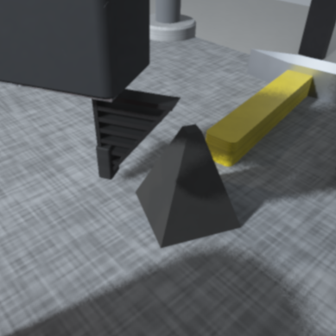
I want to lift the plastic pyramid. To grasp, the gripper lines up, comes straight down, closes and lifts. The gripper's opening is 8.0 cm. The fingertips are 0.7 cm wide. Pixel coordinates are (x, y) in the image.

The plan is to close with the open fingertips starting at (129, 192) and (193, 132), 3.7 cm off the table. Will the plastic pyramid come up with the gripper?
No.
